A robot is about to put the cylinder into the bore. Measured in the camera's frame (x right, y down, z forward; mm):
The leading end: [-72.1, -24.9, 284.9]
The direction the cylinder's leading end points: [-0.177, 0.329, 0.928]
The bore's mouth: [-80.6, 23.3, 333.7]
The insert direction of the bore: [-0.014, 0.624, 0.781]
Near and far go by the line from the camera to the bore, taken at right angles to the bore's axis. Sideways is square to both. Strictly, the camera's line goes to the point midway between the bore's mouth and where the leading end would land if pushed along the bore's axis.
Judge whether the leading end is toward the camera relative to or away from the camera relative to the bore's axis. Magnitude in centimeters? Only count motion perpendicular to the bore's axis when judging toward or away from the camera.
Away, 0.41 cm
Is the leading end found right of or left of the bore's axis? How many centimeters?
Right, 0.96 cm
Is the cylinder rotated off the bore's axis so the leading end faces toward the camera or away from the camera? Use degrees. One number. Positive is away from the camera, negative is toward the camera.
21
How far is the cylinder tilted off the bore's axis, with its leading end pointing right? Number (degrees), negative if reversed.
-2
